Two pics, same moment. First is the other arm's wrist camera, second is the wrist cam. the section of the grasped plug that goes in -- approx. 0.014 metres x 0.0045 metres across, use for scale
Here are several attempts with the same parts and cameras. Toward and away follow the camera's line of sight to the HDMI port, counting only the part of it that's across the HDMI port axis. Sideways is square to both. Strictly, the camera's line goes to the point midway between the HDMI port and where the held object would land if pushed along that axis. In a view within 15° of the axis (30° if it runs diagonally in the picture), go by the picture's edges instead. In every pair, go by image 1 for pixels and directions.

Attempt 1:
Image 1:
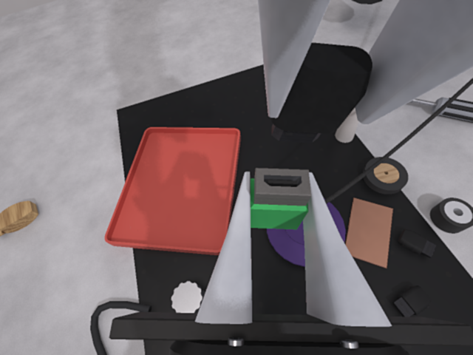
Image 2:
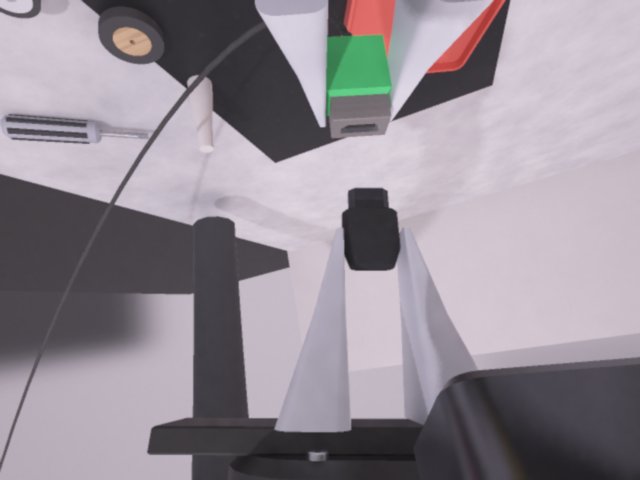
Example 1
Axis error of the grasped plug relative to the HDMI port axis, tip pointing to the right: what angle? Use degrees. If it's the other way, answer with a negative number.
-6.8
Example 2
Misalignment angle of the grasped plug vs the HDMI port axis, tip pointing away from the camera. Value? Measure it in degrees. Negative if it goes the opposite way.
+4.6
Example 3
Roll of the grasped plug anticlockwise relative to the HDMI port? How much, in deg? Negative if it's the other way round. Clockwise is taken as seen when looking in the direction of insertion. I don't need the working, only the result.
+1.2
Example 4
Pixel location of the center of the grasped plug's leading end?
(294, 136)

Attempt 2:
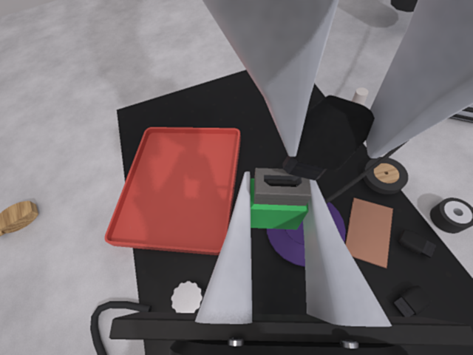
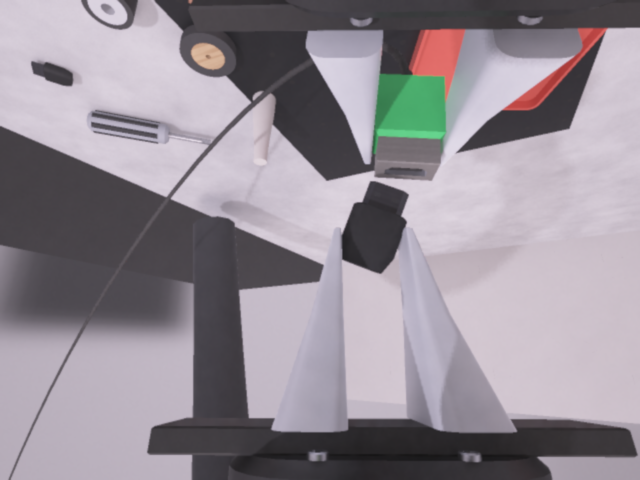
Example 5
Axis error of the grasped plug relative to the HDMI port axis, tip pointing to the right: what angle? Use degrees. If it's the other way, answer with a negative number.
-11.3
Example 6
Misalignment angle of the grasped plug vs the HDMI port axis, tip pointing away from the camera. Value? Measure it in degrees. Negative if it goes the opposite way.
-15.6
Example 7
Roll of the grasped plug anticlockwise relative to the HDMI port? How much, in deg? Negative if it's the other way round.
-2.4
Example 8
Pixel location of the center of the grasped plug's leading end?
(300, 173)

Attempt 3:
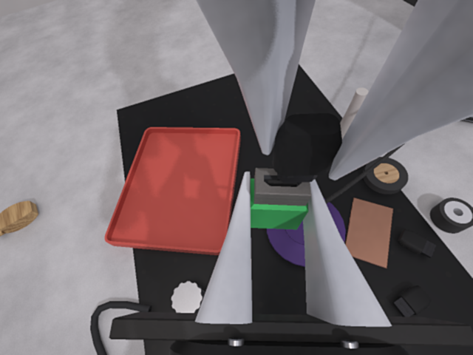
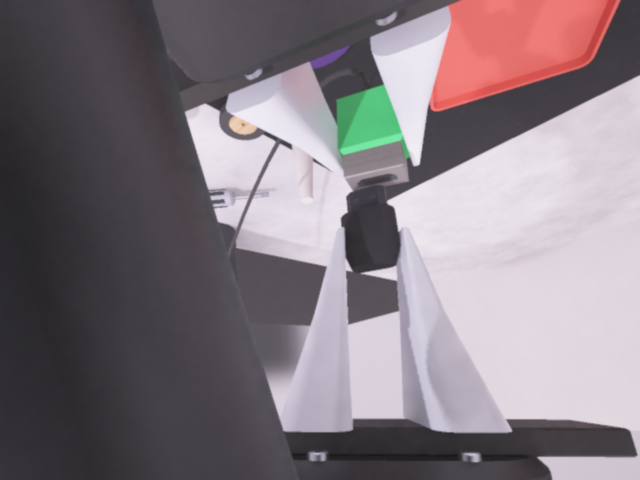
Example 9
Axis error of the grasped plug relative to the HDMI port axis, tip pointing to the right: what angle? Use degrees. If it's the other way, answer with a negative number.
+3.1
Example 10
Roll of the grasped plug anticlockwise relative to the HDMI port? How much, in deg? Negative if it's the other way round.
+2.3
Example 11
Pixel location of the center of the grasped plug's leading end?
(296, 177)

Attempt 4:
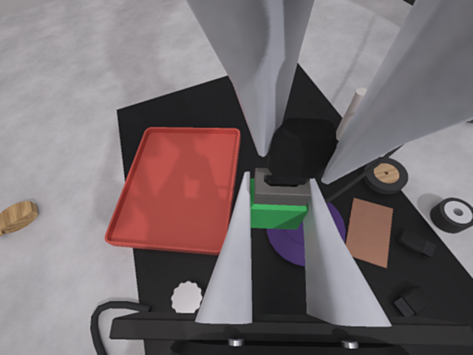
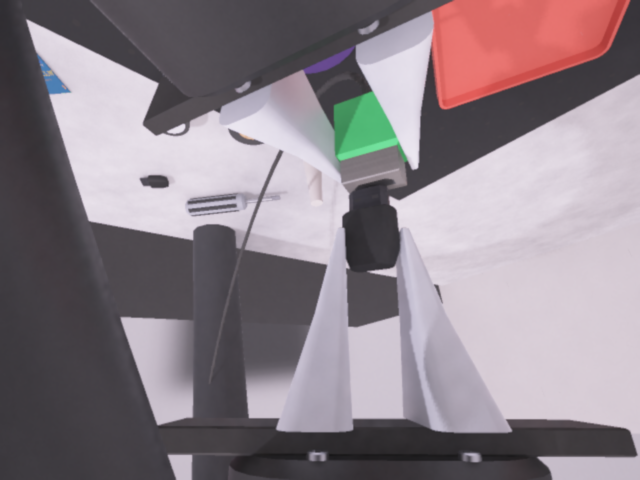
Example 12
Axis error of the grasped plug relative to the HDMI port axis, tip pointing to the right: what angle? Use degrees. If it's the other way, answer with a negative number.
0.0
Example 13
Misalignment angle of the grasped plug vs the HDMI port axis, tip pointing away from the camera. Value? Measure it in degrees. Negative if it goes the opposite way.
0.0
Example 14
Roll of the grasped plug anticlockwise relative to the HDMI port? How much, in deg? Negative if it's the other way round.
-1.1
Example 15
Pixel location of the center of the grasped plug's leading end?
(290, 179)

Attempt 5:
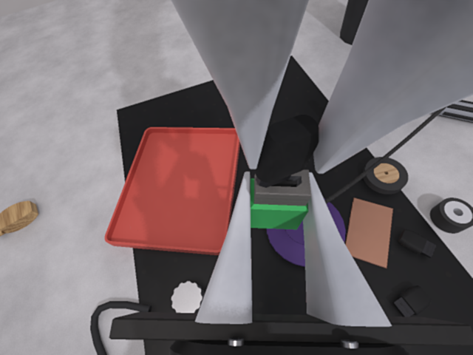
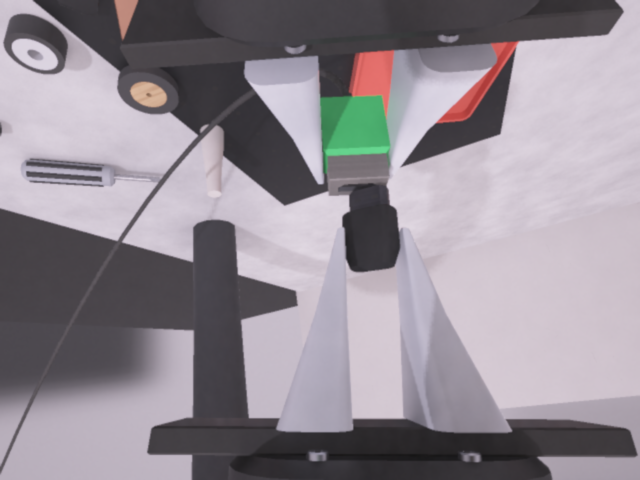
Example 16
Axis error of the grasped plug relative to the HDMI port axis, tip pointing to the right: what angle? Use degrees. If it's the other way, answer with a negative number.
-3.1
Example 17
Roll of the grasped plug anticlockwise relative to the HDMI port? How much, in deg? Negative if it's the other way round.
+26.7
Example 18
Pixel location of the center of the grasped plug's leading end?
(274, 178)

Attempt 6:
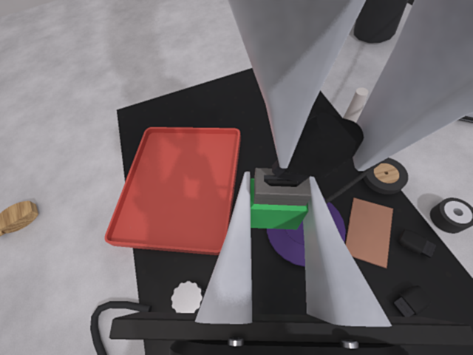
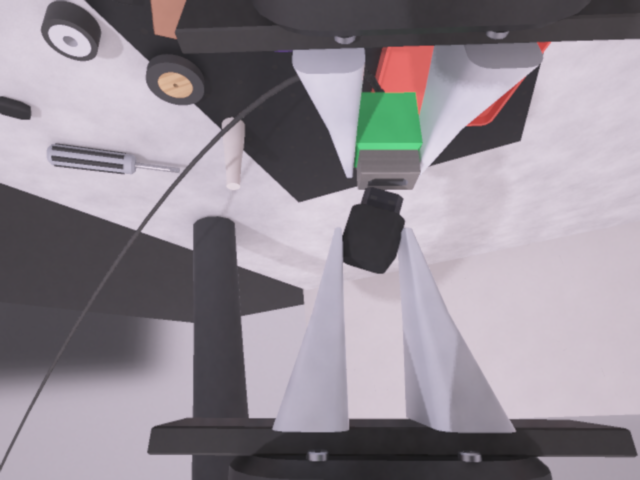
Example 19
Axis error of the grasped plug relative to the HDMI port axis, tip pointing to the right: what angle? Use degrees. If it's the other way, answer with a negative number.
-17.5
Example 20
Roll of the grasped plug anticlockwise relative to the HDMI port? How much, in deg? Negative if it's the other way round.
0.0
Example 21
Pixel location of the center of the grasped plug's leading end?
(289, 174)
